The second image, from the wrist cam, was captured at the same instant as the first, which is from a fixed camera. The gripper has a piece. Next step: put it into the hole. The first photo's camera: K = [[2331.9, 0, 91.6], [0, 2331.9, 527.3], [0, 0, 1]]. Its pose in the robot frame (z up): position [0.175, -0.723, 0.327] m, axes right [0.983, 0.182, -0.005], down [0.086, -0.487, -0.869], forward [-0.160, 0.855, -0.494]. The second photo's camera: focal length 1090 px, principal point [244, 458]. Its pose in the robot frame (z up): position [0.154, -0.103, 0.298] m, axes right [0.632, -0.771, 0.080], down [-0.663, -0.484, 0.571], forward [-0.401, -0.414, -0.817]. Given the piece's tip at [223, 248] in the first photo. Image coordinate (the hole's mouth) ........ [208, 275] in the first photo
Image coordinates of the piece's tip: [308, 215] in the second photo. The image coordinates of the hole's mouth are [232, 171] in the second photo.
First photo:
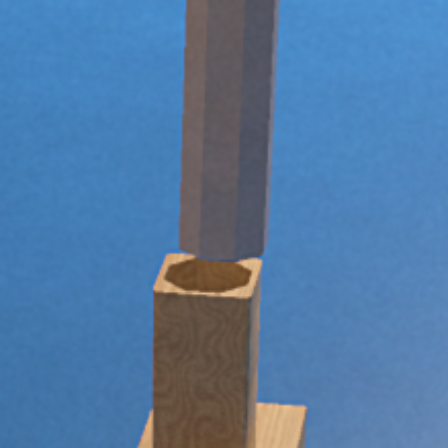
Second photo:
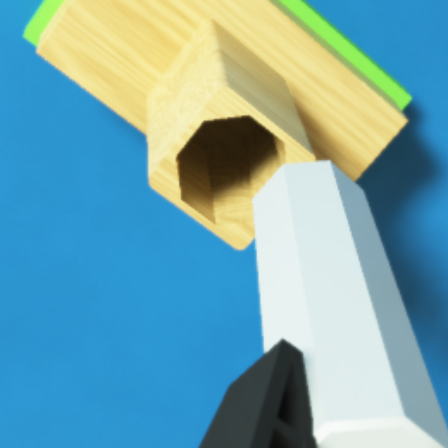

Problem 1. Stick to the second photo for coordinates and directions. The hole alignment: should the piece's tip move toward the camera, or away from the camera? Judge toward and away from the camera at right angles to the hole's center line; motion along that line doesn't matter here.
toward
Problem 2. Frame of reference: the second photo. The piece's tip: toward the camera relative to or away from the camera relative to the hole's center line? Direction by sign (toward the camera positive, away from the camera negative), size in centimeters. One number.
-0.78
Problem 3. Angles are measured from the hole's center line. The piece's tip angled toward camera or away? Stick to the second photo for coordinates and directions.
away
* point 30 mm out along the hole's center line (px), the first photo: [210, 166]
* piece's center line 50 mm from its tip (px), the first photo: [231, 52]
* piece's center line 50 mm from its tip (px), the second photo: [330, 322]
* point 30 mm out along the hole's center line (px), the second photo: [244, 230]
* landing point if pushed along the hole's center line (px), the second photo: [300, 190]
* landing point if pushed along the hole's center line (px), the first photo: [222, 297]
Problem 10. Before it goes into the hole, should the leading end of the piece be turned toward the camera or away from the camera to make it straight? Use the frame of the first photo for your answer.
away
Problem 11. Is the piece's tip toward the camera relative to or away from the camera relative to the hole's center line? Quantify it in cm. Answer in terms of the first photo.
toward, 1.42 cm
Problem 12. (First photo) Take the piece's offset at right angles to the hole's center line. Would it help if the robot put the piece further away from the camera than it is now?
Yes
